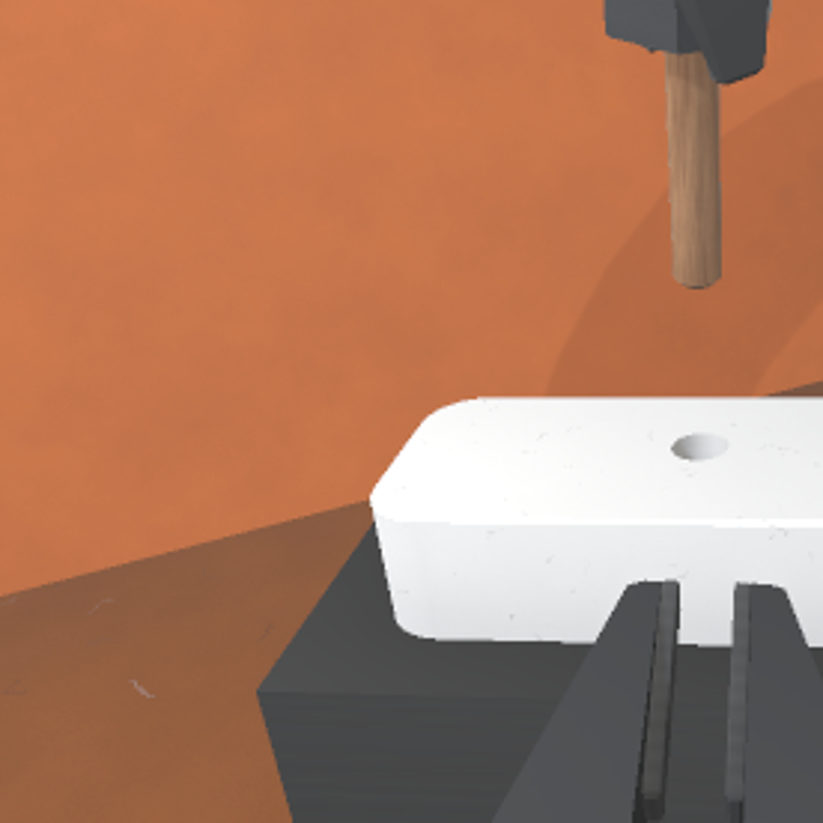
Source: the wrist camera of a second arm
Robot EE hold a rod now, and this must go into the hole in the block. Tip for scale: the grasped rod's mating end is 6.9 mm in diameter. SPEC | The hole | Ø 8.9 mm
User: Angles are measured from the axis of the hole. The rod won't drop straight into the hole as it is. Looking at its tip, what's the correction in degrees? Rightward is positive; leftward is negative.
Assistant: +2°
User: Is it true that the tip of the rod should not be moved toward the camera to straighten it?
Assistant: No
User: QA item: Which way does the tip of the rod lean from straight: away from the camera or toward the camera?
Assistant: The tip leans 9° away from the camera.
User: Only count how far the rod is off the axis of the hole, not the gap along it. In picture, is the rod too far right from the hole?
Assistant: Yes
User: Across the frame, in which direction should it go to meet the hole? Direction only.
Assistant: left
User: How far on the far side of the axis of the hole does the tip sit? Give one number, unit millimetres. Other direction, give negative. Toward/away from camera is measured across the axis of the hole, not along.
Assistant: -4.1
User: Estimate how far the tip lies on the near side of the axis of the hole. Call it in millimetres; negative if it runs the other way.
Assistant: 4.1
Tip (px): [697, 280]
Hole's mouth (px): [700, 446]
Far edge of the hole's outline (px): [699, 433]
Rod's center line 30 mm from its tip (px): [692, 73]
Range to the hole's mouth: 19.4 cm
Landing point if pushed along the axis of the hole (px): [710, 458]
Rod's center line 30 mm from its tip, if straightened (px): [682, 64]
